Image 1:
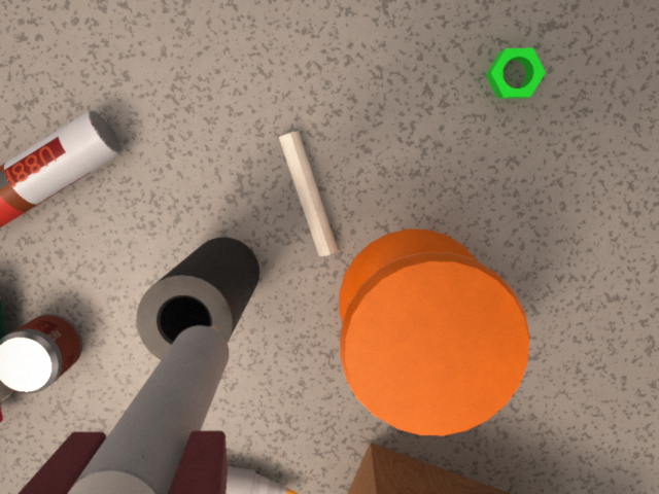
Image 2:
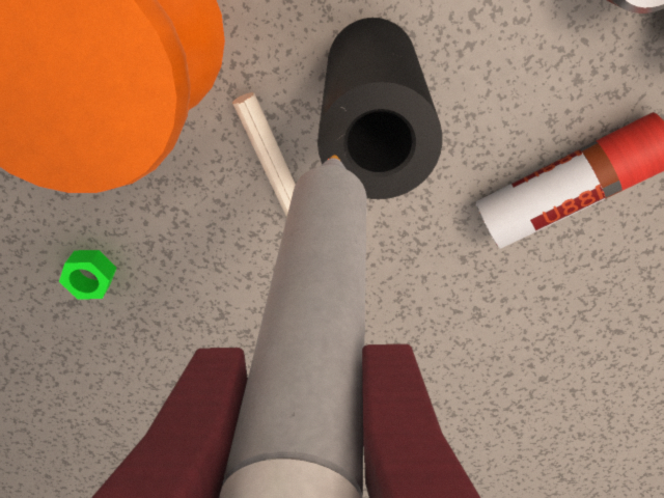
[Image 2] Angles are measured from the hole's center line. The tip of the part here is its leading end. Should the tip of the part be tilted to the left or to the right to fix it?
The tip should be tilted to the left.
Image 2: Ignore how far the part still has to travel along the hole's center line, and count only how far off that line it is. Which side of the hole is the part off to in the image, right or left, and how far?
Left, 11 mm
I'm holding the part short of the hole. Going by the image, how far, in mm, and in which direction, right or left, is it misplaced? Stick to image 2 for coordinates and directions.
11 mm, left
